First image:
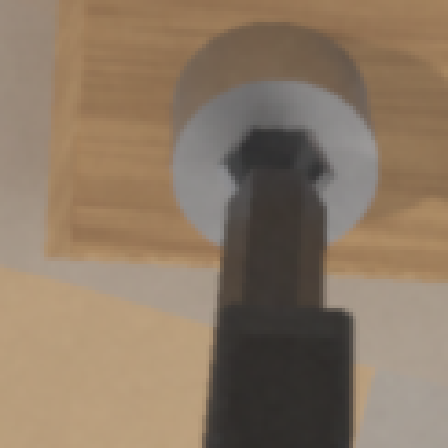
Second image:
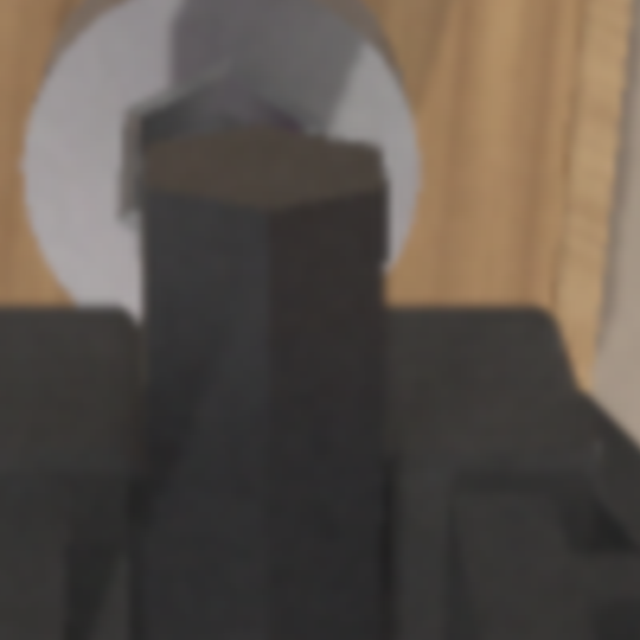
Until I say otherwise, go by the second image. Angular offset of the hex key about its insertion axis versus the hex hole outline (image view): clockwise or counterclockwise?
counterclockwise

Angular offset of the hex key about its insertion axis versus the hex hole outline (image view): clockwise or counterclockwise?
counterclockwise

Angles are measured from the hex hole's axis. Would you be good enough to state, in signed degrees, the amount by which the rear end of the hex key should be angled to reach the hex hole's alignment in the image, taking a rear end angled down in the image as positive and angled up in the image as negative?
-5°

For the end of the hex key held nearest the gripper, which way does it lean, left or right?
right

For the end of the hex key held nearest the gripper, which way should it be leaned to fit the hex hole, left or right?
left
